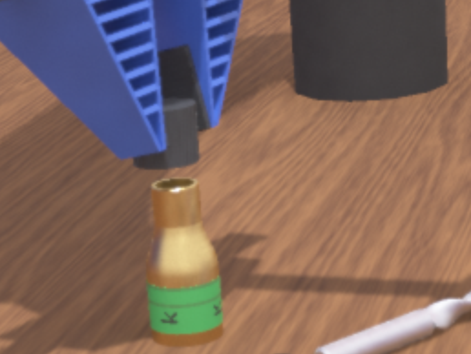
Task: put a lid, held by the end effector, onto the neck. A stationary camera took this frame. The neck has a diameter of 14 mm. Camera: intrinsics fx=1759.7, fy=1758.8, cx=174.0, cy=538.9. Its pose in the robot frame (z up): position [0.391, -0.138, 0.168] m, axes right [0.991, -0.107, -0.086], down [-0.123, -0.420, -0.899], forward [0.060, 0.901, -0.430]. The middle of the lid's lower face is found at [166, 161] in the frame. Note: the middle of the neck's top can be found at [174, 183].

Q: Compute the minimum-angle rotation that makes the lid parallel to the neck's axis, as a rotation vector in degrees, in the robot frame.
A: [1, -1, 0]

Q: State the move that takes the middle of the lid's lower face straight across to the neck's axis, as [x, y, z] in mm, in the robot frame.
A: [1.6, -2.7, 0.0]

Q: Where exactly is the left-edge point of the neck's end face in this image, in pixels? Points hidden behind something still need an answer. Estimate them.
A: [150, 185]

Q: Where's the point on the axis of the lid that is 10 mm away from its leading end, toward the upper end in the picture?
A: [163, 127]

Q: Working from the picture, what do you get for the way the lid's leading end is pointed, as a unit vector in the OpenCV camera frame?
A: [0.08, 0.91, 0.42]

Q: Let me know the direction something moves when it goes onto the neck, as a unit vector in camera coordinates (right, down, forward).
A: [0.09, 0.90, 0.43]

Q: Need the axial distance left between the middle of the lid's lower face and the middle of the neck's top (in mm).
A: 6

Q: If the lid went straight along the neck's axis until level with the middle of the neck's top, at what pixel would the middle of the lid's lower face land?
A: [168, 182]
